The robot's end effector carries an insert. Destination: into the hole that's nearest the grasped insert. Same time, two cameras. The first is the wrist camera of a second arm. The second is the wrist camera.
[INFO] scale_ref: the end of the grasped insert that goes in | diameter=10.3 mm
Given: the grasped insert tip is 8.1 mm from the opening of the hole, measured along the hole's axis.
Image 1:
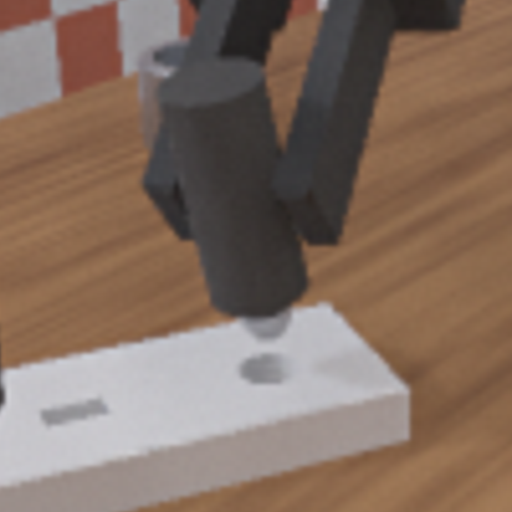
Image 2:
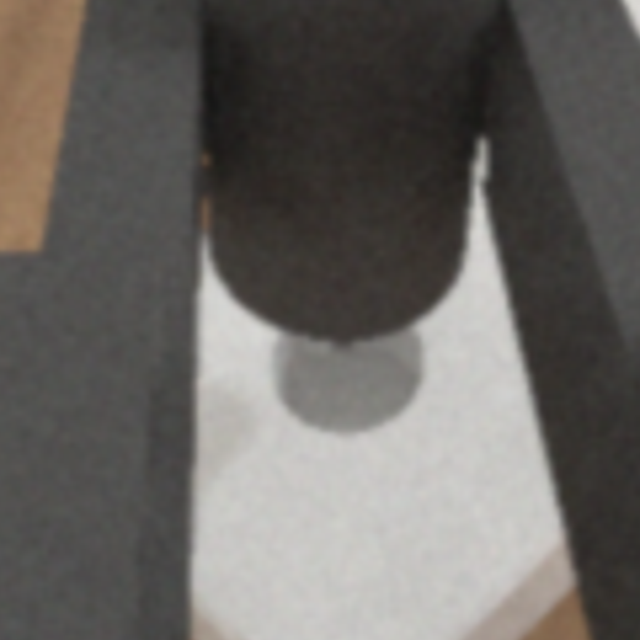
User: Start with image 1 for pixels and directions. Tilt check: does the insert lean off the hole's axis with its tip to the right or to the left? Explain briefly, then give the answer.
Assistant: Tip at (269, 330)
50 mm back along its center line: (210, 84)
If it were straight, that would be at (259, 71)
The difference has a component of 48.9 px to the left
At about 6.01 px/mm, that's 48.9 / 6.01 = 8.1 mm
Its upper end leans asin(8.1 / 50) = 9° that way, so its tip points to the right
=> Right
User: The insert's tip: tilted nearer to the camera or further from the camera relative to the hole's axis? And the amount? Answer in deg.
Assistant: Further, 5°
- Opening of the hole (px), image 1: (268, 368)
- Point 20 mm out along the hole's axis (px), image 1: (264, 272)
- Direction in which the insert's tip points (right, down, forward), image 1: [0.13, 0.83, 0.54]
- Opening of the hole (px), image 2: (347, 362)
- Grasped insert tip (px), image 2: (332, 313)
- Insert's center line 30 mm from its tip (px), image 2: (347, 26)
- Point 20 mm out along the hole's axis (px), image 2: (324, 228)
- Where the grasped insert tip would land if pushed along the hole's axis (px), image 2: (341, 364)
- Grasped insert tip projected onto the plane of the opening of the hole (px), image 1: (271, 369)
